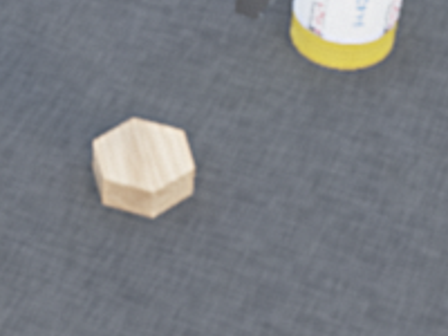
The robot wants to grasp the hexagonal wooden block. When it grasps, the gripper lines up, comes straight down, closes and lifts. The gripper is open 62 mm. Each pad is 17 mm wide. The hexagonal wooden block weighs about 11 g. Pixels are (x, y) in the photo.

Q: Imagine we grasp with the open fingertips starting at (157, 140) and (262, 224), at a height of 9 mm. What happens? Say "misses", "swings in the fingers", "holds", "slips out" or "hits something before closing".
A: hits something before closing
